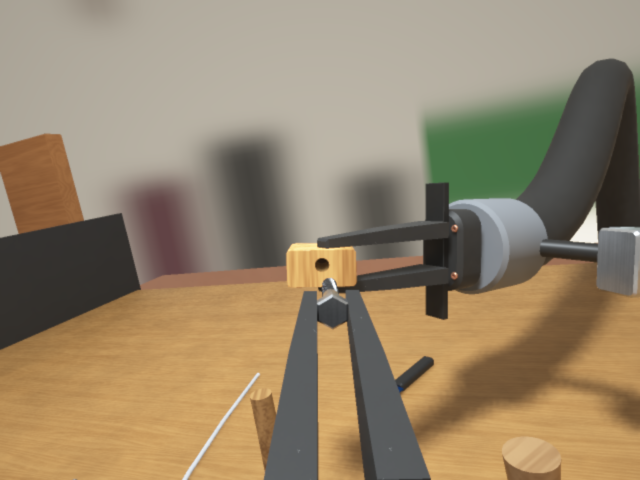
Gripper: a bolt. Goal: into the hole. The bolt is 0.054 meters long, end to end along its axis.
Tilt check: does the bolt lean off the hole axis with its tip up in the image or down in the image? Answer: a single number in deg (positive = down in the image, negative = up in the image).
0
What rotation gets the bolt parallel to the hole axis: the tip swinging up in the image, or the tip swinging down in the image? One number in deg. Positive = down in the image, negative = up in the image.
0
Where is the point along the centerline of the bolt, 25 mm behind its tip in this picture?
(330, 295)
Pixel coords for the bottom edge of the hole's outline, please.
(322, 272)
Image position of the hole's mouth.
(322, 265)
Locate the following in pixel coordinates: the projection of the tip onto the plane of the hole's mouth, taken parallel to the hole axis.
(328, 276)
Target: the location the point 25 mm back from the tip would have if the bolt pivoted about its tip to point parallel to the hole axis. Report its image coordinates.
(330, 295)
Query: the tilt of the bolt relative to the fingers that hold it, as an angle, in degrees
15
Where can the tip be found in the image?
(329, 284)
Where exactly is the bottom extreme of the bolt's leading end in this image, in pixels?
(329, 292)
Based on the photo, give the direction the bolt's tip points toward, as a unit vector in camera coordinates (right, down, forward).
[0.00, -0.10, 1.00]
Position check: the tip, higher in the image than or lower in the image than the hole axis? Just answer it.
lower
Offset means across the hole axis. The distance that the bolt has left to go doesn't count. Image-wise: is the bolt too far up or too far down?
Too far down
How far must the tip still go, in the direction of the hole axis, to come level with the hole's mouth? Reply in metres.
Can't tell exactly when looking along the axis: probably 0.0160 to 0.0410 m. A look from the side would help.
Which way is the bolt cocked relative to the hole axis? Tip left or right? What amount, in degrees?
0°
